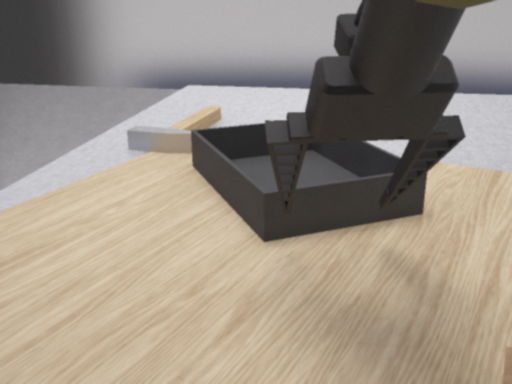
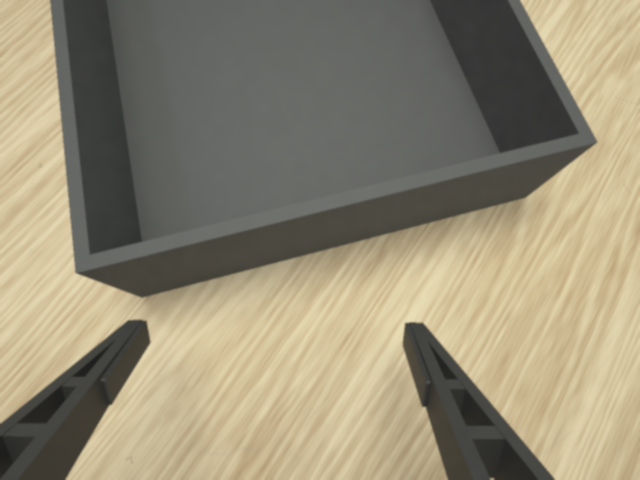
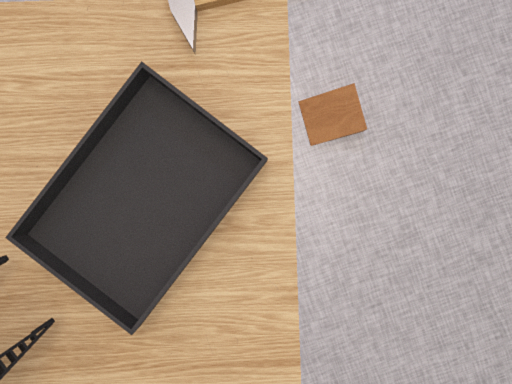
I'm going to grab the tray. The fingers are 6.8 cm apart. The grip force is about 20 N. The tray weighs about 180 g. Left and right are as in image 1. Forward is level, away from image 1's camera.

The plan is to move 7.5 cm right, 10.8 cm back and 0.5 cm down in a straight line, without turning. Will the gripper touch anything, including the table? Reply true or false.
false
